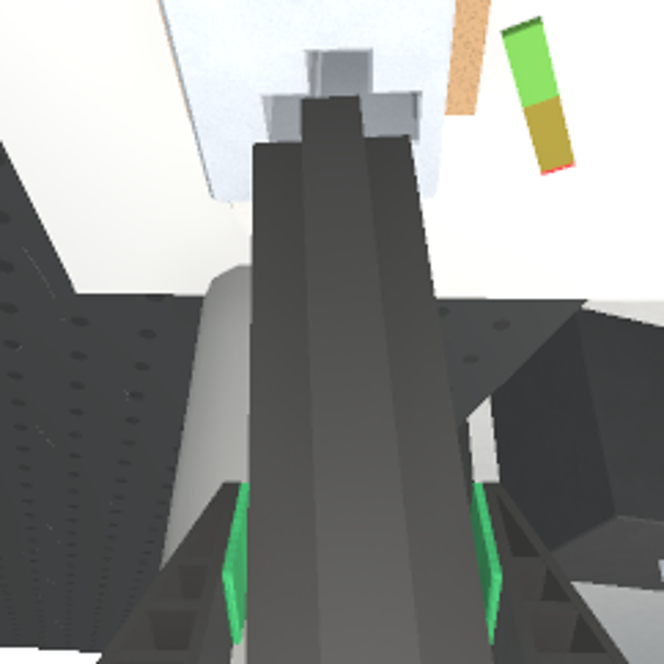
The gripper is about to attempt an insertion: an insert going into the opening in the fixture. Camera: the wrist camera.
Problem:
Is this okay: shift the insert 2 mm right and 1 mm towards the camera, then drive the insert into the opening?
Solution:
Not yet. Tilt the insert's tail end 4 deg left, pivoting on its tip. Then make that move, and guide it straight in.
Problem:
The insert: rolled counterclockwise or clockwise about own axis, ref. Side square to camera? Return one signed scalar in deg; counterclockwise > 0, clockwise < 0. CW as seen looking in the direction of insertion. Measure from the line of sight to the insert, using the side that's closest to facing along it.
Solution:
-1
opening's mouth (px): [340, 121]
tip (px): [332, 157]
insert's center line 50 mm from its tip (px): [343, 318]
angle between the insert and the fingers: 26 deg
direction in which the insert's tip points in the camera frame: [-0.06, -0.84, 0.53]
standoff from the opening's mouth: 13 mm
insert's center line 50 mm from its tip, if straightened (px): [327, 317]
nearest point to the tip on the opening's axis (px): [339, 155]
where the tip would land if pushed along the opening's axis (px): [333, 123]
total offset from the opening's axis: 2 mm
